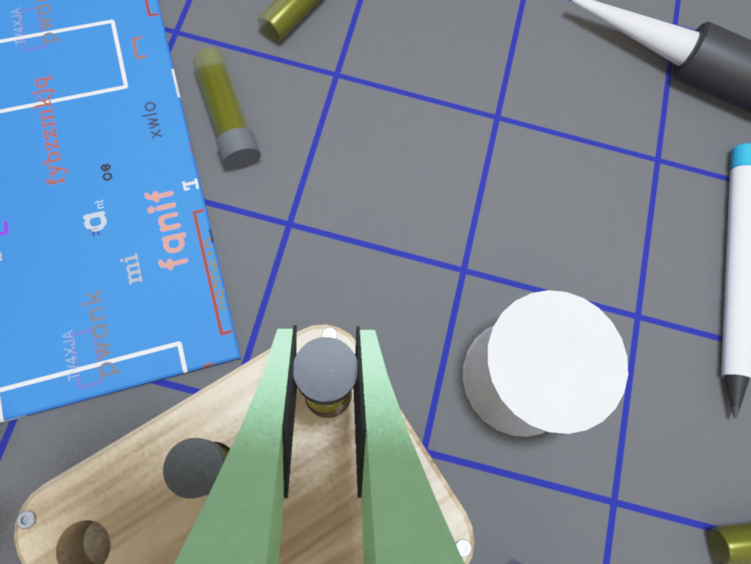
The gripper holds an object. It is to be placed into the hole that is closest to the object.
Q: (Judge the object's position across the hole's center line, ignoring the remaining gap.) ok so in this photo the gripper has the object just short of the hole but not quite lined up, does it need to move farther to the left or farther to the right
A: farther to the right
